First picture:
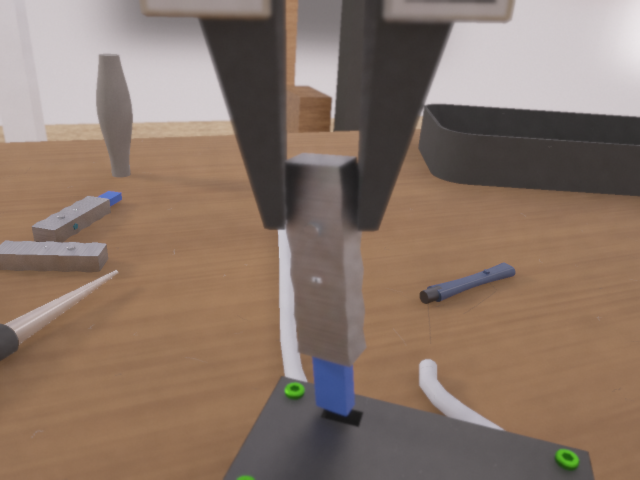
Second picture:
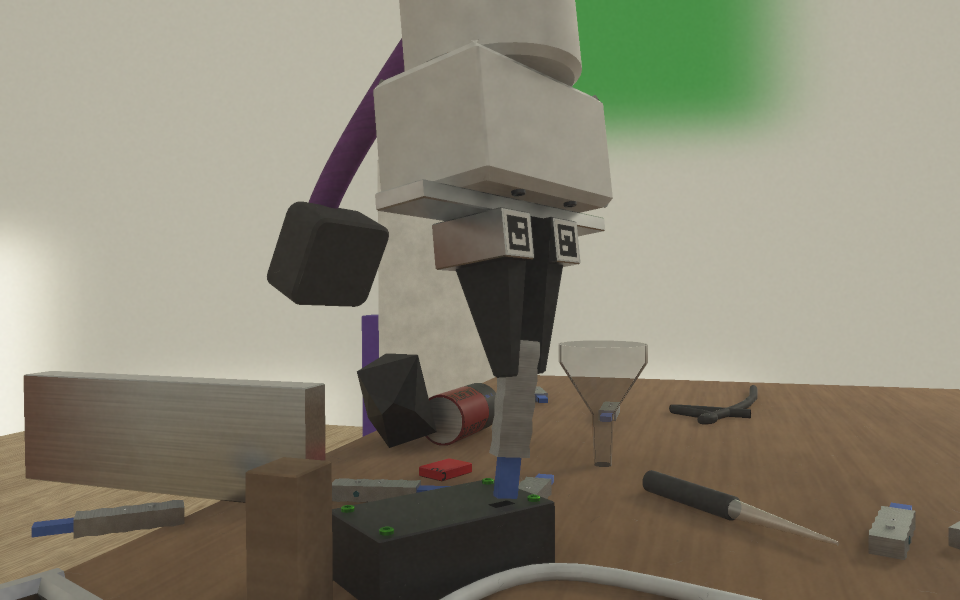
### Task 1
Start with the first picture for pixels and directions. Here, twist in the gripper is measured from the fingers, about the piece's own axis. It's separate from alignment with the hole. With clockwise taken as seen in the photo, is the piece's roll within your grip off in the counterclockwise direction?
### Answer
No

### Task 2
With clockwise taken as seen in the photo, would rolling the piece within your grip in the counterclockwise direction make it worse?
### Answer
No

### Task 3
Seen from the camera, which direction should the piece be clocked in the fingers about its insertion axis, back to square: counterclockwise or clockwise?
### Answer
counterclockwise

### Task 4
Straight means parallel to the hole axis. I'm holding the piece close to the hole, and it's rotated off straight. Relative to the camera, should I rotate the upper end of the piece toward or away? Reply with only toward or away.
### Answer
toward

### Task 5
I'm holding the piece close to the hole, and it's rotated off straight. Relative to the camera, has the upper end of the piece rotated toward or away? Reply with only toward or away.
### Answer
away

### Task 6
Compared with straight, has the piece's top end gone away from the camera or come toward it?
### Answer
Away

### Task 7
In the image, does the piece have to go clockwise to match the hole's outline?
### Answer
No.

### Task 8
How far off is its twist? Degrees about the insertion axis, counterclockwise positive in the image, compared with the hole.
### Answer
-13

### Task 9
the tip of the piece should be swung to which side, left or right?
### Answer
left

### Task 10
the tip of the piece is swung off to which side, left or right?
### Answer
right

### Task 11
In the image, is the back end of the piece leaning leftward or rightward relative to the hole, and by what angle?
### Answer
Leftward, 7°

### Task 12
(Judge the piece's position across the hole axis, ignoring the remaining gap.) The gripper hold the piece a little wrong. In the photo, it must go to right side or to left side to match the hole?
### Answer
Right side

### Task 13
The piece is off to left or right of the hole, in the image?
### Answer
Left

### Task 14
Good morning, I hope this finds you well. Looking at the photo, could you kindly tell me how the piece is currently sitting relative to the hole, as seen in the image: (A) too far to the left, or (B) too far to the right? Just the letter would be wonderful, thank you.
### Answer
A
